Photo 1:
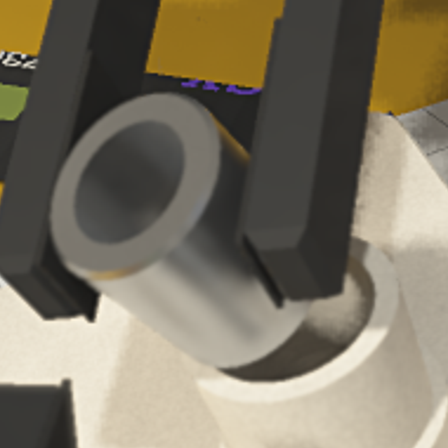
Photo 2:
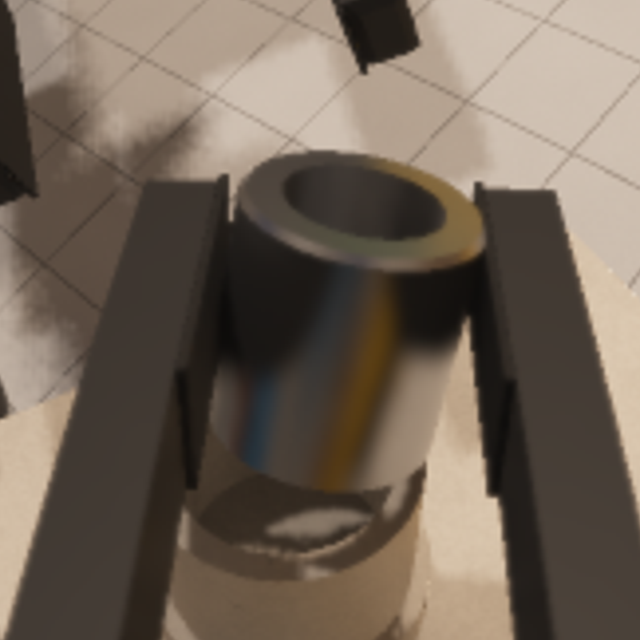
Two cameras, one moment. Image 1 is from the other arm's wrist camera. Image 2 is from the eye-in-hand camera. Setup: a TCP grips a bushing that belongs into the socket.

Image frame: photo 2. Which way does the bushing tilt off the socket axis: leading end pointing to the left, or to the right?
left
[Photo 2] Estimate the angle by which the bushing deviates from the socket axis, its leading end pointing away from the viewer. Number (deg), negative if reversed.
-16.4
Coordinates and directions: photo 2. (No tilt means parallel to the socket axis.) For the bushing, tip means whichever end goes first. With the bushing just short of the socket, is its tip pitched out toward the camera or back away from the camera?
Out toward the camera
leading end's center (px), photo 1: (242, 283)
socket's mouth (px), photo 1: (286, 313)
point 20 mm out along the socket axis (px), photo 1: (230, 182)
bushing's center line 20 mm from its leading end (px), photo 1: (142, 195)
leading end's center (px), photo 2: (321, 417)
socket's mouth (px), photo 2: (283, 456)
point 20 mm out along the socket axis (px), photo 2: (278, 317)
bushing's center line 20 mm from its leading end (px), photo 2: (359, 226)
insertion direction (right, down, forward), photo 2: [-0.01, 0.66, 0.75]
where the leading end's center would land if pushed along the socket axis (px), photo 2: (321, 453)
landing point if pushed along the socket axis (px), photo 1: (258, 318)
